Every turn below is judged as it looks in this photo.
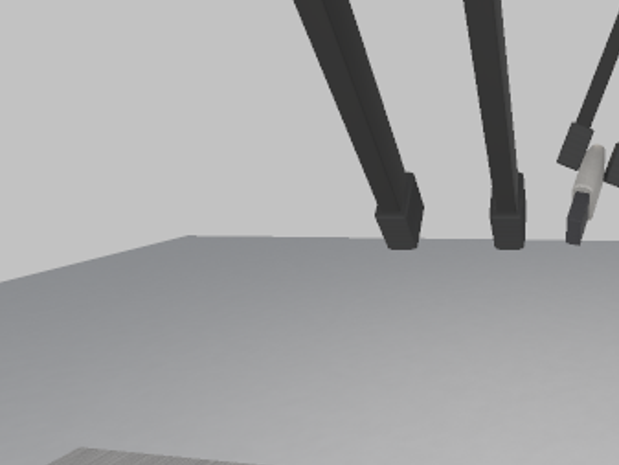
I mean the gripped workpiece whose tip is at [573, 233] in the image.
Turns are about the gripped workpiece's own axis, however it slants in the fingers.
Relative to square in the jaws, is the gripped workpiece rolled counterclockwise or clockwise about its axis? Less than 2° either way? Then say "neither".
counterclockwise
